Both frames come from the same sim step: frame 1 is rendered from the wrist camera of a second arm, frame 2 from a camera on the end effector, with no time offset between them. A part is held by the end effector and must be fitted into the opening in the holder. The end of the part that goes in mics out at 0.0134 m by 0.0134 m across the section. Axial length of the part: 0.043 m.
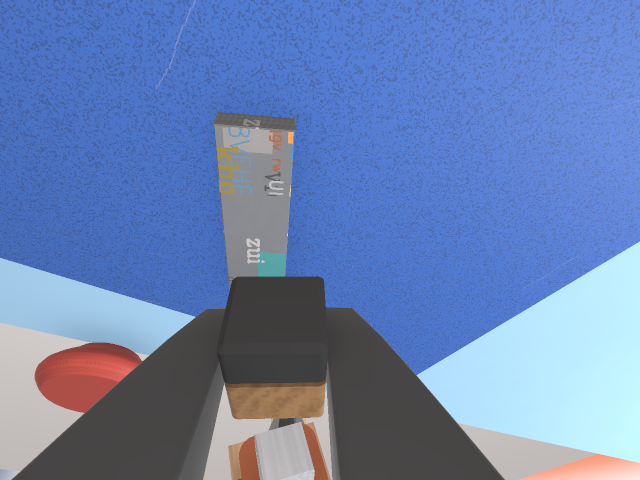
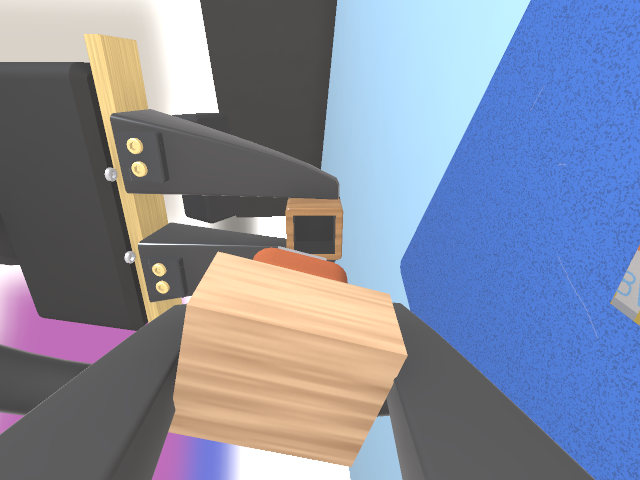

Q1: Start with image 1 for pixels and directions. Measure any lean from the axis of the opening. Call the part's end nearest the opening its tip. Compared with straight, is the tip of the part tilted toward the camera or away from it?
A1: The tip is tilted 1.7° away from the camera.
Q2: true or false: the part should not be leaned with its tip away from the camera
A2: true
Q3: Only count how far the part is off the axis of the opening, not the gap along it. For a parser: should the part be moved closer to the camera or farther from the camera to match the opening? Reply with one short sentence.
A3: It should be moved farther from the camera.
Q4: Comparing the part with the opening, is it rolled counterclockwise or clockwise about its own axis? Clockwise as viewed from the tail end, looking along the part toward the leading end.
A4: clockwise
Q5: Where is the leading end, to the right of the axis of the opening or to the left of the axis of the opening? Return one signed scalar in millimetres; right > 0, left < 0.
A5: -0.5
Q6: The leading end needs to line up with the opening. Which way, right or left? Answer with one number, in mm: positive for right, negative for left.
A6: 0.5
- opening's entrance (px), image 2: (314, 235)
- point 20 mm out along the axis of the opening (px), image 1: (283, 419)
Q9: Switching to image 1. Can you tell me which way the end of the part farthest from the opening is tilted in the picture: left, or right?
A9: Left
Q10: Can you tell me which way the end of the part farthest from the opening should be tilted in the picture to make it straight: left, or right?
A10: Right
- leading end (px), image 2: (296, 271)
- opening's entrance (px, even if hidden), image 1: (280, 377)
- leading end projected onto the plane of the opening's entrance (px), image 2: (299, 235)
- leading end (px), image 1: (283, 451)
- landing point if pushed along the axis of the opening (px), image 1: (279, 398)
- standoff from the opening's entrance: 26.3 mm
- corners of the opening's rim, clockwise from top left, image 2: (293, 215), (335, 215), (334, 253), (294, 254)
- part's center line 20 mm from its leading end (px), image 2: (290, 315)
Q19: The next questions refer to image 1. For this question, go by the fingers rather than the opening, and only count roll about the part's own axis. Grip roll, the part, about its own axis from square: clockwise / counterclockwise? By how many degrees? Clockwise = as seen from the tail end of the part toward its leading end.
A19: 15.3° clockwise
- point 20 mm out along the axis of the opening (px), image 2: (315, 261)
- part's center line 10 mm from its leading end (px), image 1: (283, 468)
